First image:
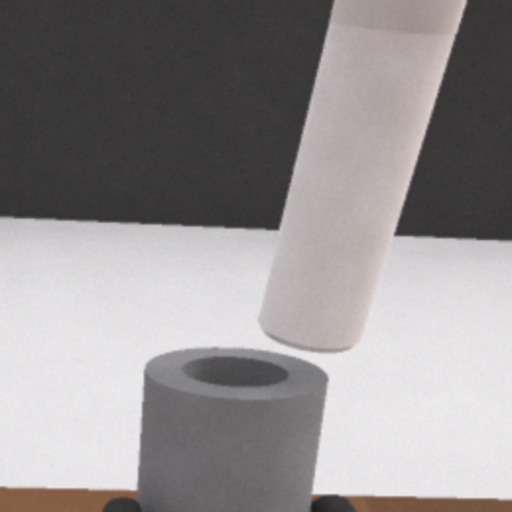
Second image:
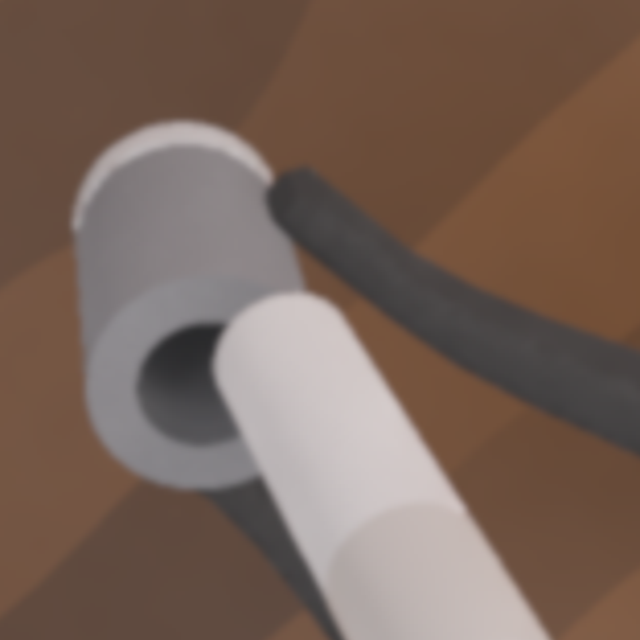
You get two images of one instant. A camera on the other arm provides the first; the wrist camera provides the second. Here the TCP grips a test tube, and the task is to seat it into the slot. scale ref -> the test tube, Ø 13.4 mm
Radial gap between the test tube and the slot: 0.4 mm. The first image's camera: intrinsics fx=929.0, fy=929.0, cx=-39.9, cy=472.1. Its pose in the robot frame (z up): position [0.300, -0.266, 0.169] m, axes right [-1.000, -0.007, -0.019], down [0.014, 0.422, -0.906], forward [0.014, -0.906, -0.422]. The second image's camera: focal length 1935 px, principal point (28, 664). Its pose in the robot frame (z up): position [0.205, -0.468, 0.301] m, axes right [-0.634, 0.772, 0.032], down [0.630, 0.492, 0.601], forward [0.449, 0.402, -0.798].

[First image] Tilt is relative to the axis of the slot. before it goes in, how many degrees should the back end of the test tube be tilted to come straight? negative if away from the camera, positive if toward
-7°

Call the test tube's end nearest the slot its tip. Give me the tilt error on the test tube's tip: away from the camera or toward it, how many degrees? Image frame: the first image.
Away from the camera, 7°

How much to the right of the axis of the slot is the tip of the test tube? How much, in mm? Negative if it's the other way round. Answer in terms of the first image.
8.9

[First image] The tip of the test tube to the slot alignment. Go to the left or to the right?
Left

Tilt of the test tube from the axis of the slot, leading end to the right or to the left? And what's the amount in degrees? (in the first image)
7 degrees left

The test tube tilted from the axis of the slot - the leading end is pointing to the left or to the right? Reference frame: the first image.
Left

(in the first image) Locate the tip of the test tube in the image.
(307, 334)

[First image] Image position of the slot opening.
(234, 371)

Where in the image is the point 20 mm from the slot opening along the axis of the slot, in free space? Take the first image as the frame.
(249, 222)

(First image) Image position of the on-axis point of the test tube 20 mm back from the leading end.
(348, 184)

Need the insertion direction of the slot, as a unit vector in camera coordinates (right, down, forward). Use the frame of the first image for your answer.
[0.02, 0.92, 0.40]

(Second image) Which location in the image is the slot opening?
(205, 385)

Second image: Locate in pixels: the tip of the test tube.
(279, 351)

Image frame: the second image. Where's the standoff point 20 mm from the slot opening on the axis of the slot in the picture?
(223, 485)

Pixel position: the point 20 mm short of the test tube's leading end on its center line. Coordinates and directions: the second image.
(340, 458)

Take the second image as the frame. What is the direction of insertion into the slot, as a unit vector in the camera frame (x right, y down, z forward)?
[-0.01, -0.59, 0.81]

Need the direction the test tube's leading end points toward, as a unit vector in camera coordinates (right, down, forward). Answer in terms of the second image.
[-0.17, -0.61, 0.78]

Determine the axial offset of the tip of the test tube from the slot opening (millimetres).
5.3

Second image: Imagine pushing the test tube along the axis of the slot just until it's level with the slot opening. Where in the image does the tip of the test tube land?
(273, 327)

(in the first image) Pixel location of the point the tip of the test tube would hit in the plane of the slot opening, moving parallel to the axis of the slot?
(302, 371)
